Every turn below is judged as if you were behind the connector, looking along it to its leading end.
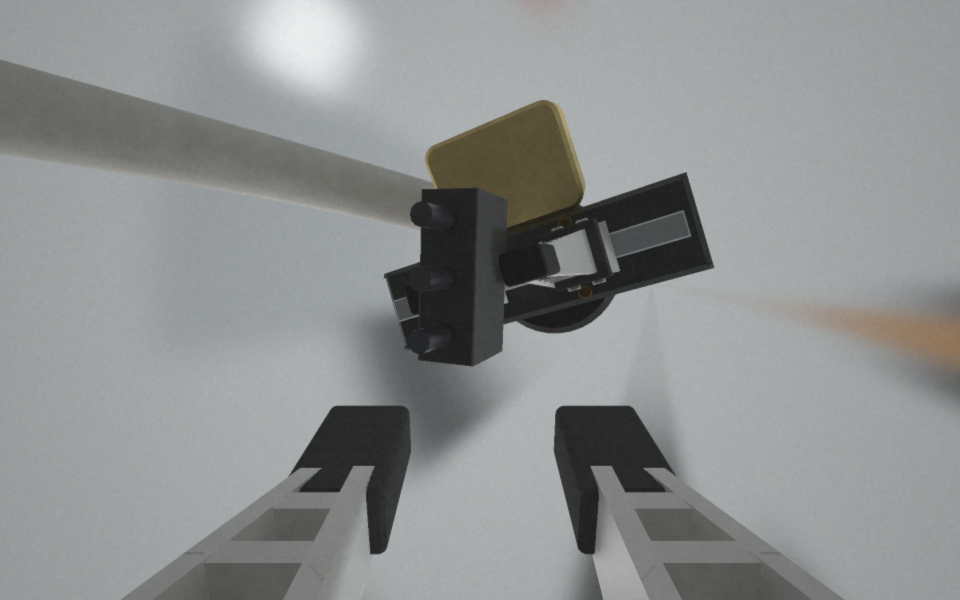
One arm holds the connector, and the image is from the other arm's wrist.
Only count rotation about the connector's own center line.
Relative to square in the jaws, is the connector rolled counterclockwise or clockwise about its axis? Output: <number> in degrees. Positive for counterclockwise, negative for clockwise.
18.6
